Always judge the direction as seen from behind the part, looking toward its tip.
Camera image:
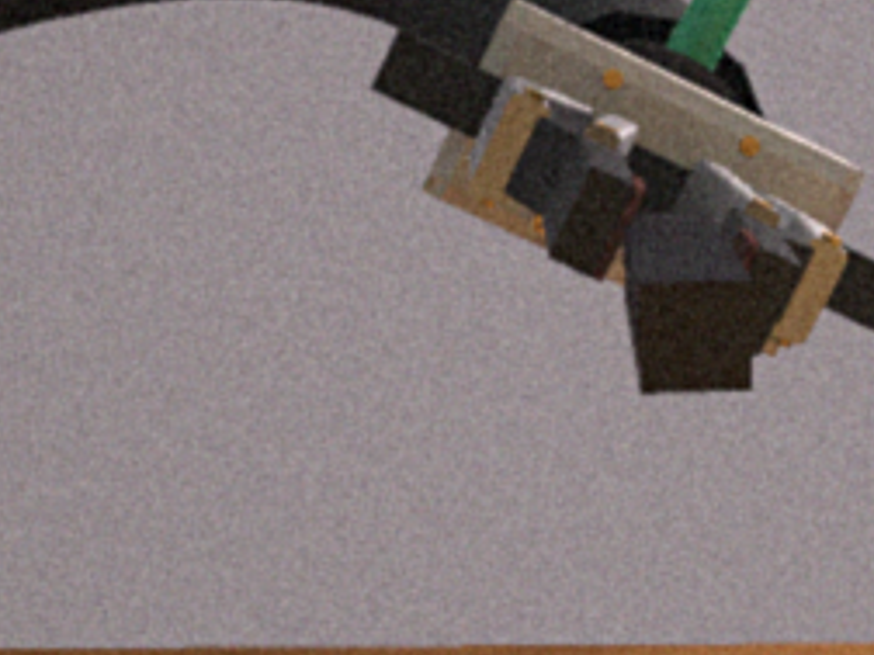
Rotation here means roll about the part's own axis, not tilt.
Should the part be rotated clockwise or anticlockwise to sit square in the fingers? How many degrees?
anticlockwise, 27.3 degrees
